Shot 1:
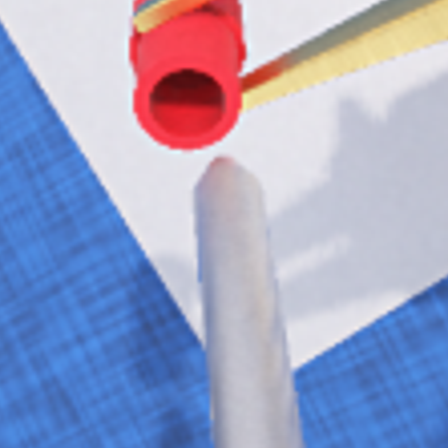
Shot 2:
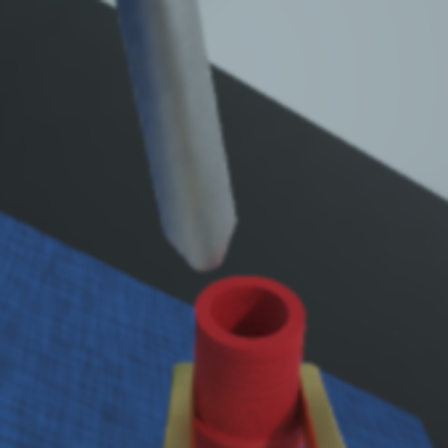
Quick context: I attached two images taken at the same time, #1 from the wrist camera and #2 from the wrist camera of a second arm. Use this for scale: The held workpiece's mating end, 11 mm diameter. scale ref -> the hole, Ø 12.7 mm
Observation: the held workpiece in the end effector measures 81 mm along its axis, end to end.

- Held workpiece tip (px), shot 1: [223, 166]
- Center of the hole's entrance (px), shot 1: [187, 103]
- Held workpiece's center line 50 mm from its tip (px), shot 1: [257, 436]
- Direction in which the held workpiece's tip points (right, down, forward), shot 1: [-0.07, -0.61, 0.79]
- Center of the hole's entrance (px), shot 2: [249, 310]
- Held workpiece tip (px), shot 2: [206, 261]
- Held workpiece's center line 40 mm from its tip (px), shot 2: [159, 13]
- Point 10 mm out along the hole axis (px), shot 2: [252, 259]
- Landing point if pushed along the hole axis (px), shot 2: [205, 319]
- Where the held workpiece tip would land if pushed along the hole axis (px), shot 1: [221, 130]
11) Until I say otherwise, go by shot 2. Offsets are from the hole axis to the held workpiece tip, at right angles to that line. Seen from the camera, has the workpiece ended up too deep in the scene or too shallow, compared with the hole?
Too shallow
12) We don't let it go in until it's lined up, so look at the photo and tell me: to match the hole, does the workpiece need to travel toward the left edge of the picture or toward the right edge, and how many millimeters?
Toward the right edge, 7.1 mm
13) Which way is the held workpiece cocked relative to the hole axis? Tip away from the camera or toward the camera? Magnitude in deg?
Toward, 2°
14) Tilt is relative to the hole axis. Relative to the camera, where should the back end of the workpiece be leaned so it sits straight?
Toward the camera
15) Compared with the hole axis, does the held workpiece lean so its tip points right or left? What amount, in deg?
Right, 11°
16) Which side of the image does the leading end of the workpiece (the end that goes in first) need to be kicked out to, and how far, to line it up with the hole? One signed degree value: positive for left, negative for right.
11°
